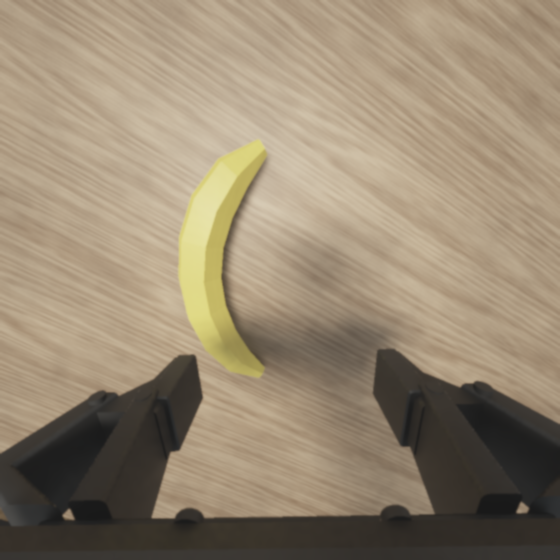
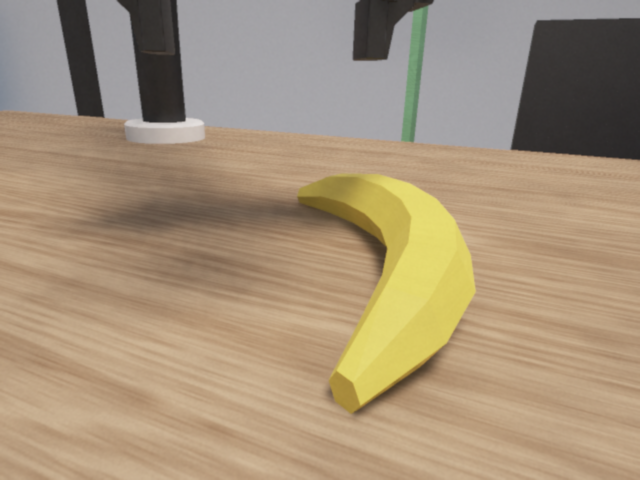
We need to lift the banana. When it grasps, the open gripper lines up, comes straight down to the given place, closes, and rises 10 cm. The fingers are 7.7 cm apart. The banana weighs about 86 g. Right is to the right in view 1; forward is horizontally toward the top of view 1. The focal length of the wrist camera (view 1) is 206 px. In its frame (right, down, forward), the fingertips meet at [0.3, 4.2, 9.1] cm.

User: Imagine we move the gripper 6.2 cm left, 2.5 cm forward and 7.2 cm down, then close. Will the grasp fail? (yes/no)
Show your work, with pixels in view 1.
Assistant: Open fingertips: [151, 279] and [253, 276]
Their height above the table: 0.8 cm
Way in: clear.
The fingers overlap it by 1.8 cm from their tips.
Width at the pads: 3.1 cm
Once gripped, the pads press on it about 5° from head-on.
Weight: about 86 g
Center of mass: [214, 277], 1.1 cm horizontally from the middle of where it's gripped
The pads can hold that.
Answer: no
